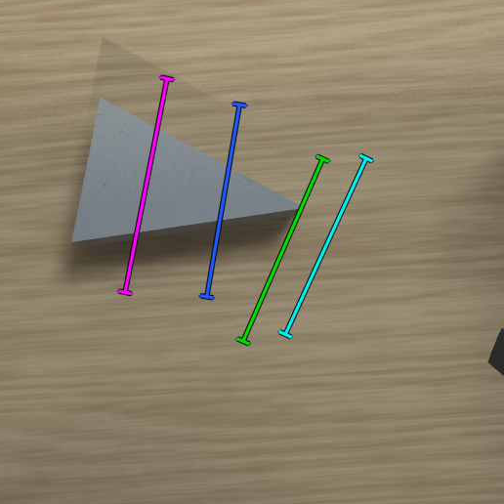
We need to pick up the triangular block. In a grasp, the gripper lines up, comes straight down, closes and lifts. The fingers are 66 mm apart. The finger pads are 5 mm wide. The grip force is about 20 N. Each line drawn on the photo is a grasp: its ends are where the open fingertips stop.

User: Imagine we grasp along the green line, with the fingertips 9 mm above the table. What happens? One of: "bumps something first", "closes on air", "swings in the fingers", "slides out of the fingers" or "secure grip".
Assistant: secure grip
